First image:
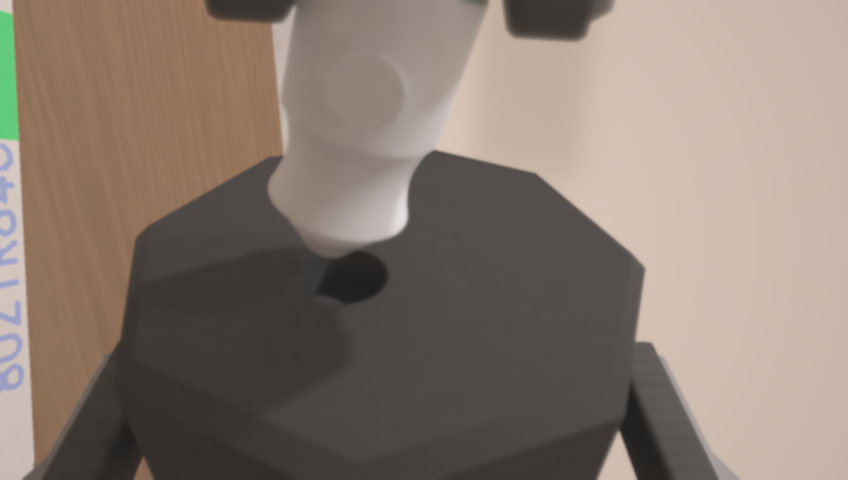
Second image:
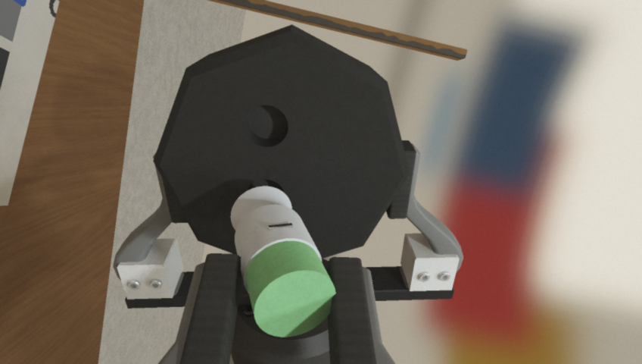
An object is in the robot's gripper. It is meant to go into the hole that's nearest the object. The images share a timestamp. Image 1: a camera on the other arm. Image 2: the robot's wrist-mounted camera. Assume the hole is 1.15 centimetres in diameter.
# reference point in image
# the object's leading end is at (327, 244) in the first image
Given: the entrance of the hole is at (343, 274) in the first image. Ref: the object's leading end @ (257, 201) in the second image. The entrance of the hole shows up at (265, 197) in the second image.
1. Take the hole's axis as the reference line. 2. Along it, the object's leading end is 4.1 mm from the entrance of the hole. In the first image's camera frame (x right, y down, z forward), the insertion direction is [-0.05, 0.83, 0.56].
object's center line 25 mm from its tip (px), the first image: (382, 41)
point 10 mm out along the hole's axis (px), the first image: (339, 206)
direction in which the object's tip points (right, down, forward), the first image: [-0.31, 0.78, 0.54]
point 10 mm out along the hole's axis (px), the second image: (262, 214)
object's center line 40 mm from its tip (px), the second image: (294, 300)
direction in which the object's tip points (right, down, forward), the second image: [-0.32, -0.42, 0.85]
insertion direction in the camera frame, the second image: [-0.06, -0.42, 0.90]
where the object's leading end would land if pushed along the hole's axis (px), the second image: (258, 195)
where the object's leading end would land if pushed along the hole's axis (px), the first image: (329, 270)
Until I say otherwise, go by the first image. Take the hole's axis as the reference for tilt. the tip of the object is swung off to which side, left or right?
left
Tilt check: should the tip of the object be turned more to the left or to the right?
right
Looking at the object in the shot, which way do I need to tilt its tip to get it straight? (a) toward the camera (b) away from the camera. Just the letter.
a
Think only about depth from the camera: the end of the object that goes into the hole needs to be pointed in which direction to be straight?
Toward the camera
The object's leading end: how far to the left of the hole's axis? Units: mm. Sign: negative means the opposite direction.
1.6
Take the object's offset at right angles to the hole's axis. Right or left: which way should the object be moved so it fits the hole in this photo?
right
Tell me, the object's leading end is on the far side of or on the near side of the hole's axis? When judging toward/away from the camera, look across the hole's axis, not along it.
far side
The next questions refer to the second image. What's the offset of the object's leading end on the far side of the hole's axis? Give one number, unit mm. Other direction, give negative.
-0.4
